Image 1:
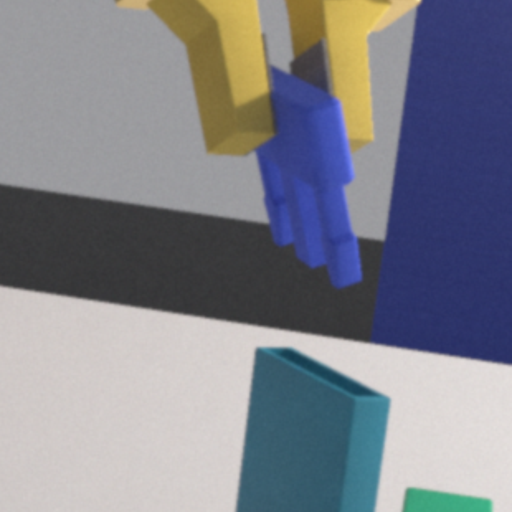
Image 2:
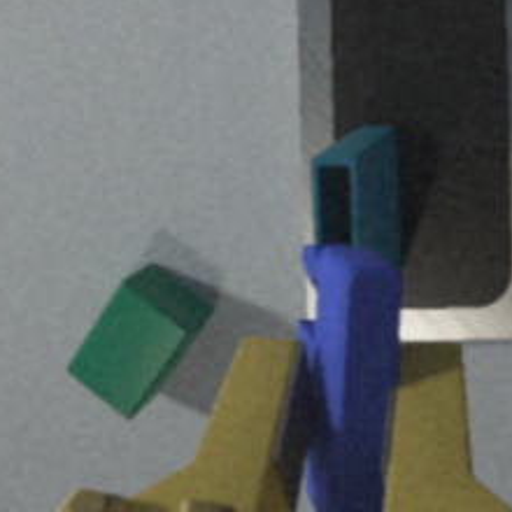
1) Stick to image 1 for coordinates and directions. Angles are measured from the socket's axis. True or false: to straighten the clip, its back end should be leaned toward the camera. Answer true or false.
false
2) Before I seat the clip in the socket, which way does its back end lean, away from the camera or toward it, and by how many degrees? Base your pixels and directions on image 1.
Toward the camera, by 14 degrees.
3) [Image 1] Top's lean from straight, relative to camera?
14° toward the camera.
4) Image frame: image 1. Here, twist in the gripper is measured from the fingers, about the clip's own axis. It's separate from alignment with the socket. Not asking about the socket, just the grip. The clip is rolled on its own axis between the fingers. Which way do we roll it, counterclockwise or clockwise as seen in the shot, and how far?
Counterclockwise, 6°
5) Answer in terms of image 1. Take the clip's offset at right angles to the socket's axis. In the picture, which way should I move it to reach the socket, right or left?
right
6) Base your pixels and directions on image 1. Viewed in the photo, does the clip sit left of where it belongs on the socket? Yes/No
Yes
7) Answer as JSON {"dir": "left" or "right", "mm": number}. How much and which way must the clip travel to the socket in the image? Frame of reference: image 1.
{"dir": "right", "mm": 4}
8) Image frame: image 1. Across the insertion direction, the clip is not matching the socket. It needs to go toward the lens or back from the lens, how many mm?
Toward the lens, 8 mm.
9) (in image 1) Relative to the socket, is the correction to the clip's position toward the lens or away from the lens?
Toward the lens
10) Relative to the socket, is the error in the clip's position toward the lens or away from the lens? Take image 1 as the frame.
Away from the lens
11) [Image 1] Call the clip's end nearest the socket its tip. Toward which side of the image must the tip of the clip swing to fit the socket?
Left
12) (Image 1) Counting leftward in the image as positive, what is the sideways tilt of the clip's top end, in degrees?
17°
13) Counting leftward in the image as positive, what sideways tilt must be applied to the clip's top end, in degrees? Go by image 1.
-17°
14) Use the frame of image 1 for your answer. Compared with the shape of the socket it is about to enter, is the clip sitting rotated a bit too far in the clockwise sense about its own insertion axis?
Yes
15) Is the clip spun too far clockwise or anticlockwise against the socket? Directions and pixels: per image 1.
clockwise
